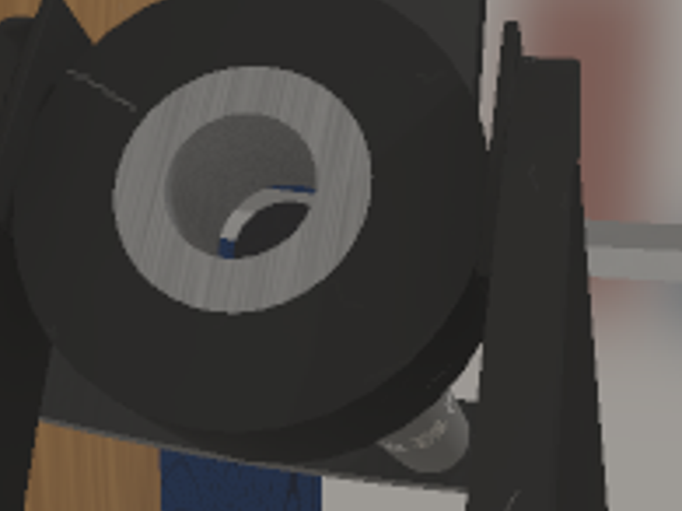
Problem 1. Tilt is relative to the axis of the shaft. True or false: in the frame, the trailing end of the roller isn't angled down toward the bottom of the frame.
True
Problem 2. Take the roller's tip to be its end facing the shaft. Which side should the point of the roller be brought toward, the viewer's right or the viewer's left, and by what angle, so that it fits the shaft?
The viewer's left, 3°
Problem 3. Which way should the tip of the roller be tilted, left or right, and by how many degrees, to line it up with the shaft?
Left, 3 degrees
